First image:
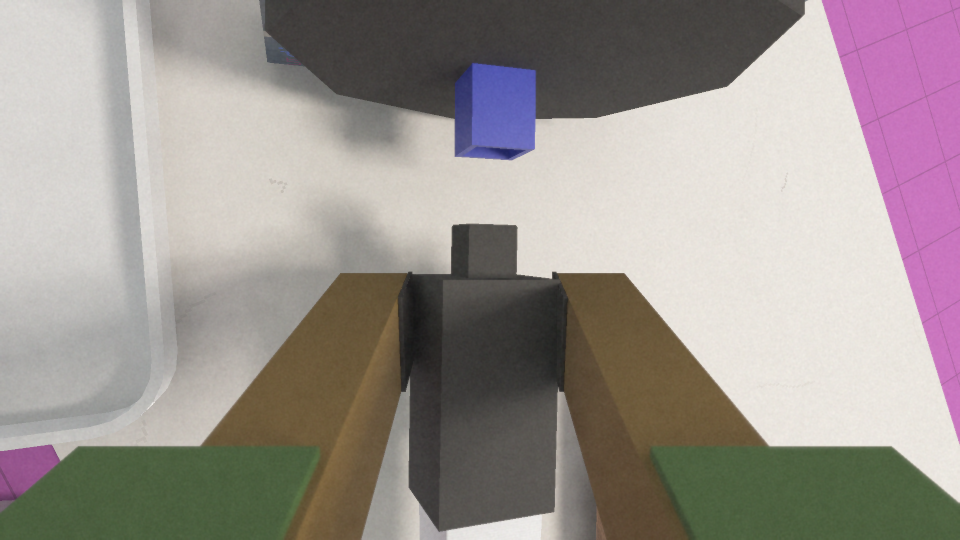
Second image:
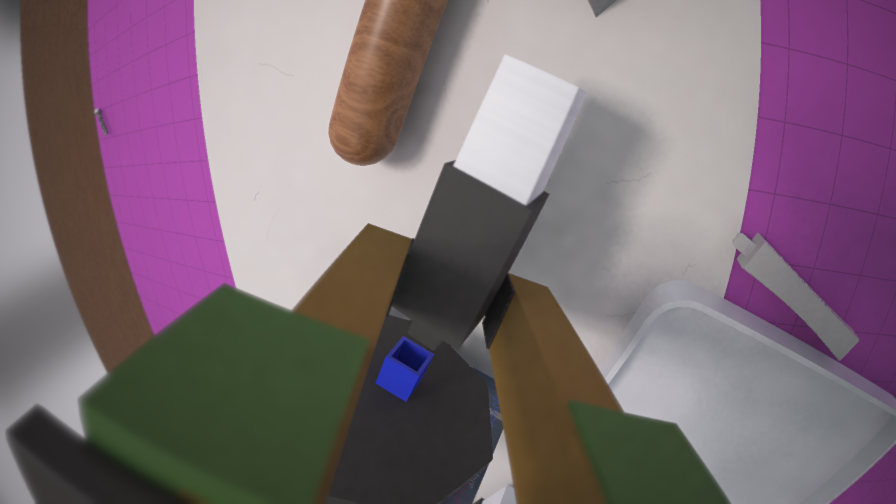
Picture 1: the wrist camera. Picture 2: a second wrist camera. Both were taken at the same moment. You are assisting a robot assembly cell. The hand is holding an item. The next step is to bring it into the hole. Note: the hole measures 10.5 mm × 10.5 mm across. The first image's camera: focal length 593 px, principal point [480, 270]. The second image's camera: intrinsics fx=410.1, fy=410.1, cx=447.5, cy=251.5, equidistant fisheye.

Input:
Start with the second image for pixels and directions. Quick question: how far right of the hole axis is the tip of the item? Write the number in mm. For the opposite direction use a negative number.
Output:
2.4
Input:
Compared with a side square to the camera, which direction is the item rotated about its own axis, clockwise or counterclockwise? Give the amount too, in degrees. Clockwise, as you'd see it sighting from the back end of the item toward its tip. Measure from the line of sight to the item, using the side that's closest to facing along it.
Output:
clockwise, 12°
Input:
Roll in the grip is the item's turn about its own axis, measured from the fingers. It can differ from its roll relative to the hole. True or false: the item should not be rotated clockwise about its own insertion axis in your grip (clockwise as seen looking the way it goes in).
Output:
True
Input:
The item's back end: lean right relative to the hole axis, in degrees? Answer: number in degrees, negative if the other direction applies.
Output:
0
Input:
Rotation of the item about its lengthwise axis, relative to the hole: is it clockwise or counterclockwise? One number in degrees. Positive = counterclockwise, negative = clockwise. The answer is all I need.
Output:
-5
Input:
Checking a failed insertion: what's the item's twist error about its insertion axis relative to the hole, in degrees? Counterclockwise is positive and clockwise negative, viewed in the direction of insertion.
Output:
-5°
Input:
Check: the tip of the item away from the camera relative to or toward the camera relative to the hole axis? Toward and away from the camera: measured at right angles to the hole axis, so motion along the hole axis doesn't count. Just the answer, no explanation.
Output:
toward
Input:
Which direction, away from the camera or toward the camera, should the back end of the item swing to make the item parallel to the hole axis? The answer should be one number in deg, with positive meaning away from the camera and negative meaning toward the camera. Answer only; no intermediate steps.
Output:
-2
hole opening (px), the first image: [493, 153]
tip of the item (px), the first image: [483, 224]
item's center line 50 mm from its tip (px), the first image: [478, 467]
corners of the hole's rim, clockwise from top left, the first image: [462, 156], [476, 146], [526, 150], [508, 159]
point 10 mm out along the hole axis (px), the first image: [493, 201]
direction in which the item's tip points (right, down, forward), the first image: [0.02, -1.00, -0.04]
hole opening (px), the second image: [410, 355]
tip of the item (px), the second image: [427, 335]
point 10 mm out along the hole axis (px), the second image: [419, 336]
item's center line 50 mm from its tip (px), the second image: [490, 201]
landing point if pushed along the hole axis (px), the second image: [414, 364]
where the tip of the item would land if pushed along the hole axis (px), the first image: [484, 149]
